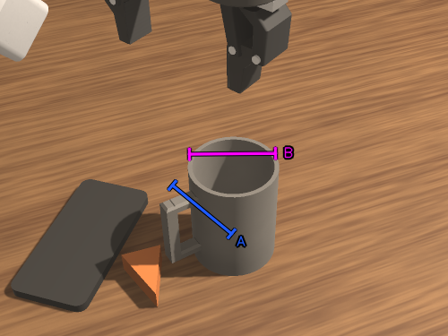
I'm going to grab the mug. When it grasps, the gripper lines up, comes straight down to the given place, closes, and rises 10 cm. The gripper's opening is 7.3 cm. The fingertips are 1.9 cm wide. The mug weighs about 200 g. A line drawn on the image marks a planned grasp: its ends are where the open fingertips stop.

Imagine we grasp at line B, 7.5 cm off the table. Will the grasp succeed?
No
